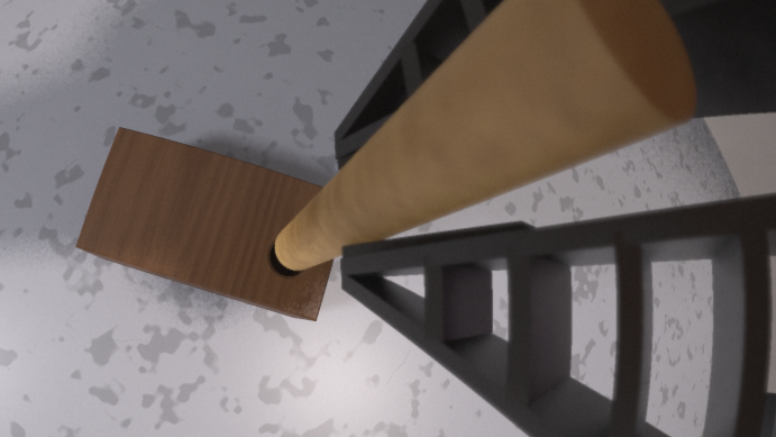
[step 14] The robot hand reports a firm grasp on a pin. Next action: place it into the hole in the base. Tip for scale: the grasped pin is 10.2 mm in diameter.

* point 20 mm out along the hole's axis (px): (306, 246)
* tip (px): (297, 247)
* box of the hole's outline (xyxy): [270, 236, 309, 276]
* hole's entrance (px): (290, 256)
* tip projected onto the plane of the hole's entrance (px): (282, 257)
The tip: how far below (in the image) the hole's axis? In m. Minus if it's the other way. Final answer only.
0.000
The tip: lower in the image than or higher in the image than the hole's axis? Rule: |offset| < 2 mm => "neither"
neither
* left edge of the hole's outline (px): (270, 256)
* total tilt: 0 degrees
